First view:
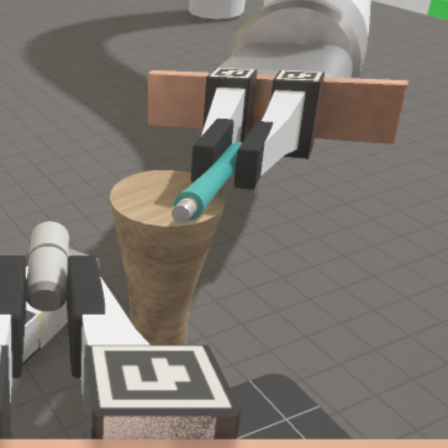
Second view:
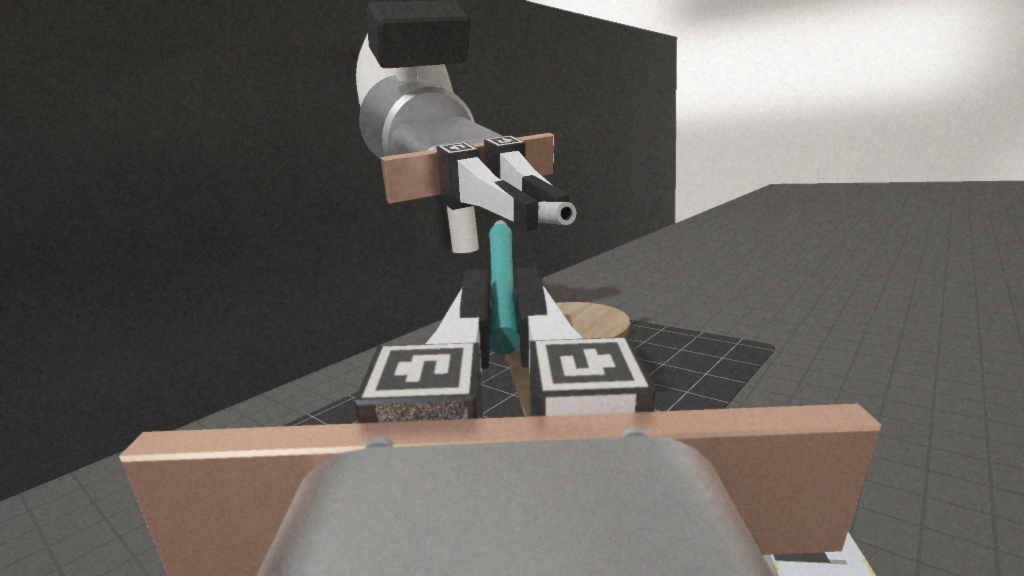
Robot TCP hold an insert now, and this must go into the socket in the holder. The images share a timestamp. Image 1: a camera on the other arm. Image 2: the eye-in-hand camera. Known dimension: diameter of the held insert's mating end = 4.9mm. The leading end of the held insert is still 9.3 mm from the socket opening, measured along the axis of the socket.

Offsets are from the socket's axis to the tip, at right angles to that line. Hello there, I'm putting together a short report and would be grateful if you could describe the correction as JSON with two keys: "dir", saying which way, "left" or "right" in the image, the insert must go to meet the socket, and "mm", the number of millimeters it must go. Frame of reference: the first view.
{"dir": "left", "mm": 33}

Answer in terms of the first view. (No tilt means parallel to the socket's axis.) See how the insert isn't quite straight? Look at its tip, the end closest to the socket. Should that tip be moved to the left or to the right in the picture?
Right

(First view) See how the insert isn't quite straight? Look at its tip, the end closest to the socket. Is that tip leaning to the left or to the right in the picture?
Left

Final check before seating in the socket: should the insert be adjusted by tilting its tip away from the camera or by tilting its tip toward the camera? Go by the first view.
It should be adjusted by tilting its tip 19° away from the camera.

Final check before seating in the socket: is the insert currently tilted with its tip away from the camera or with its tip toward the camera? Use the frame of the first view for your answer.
It is tilted with its tip 19° toward the camera.

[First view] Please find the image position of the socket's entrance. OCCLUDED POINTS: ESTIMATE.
[50, 236]

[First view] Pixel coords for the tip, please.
[180, 214]

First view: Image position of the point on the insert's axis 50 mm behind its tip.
[222, 170]

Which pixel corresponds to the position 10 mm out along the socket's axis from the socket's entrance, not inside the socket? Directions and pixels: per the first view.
[51, 214]

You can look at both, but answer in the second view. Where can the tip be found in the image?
[500, 226]

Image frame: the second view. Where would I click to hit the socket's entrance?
[566, 213]

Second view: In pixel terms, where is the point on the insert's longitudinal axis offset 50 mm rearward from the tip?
[502, 289]

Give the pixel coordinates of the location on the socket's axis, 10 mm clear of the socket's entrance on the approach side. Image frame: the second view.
[578, 214]

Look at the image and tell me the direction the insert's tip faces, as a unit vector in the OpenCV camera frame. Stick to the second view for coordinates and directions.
[-0.04, -0.49, 0.87]

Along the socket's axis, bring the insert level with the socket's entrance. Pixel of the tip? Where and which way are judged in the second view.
[491, 225]

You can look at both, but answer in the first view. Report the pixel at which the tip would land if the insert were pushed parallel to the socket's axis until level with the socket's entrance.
[184, 235]
